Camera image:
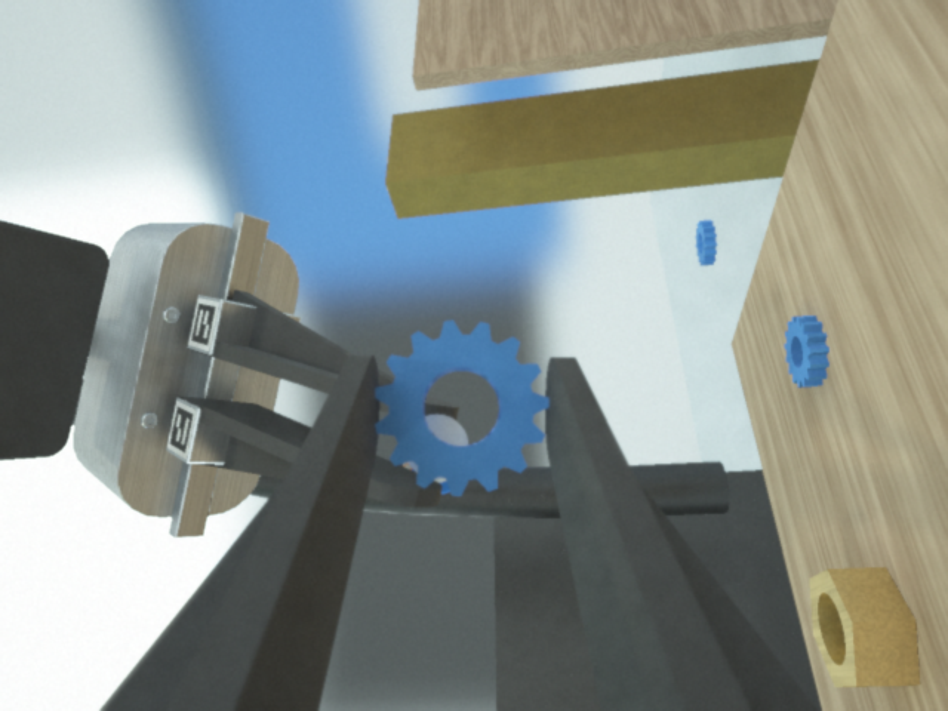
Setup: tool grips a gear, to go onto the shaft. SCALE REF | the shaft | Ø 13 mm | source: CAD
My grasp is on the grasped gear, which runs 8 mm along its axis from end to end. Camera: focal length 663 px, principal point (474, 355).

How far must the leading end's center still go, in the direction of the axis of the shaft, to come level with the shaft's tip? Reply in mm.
Hard to tell when looking along the axis: probably 0 to 14 mm. A look from the side would settle it.

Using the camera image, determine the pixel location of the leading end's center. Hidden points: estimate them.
(461, 408)

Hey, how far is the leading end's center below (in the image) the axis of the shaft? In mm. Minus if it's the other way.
-7

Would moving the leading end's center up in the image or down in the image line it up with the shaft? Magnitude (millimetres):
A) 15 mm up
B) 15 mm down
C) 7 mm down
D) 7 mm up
C

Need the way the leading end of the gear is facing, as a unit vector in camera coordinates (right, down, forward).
[-0.02, 0.11, 0.99]

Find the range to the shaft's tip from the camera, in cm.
13.5 cm

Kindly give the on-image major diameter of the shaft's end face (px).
65 px

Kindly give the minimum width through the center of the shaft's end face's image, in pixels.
64 px

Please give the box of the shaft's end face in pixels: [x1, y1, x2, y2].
[404, 414, 468, 478]

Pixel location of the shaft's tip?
(436, 446)

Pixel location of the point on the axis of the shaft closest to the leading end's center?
(436, 443)

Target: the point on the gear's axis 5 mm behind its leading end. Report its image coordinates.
(461, 407)

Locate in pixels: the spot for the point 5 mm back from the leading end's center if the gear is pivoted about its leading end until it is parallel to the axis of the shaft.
(462, 404)

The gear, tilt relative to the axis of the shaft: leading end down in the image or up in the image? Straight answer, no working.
Up

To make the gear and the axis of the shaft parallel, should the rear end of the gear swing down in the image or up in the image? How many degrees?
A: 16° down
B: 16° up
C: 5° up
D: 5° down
C

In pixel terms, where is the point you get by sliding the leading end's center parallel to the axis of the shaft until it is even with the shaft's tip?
(460, 413)

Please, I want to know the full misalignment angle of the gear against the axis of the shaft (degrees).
6°
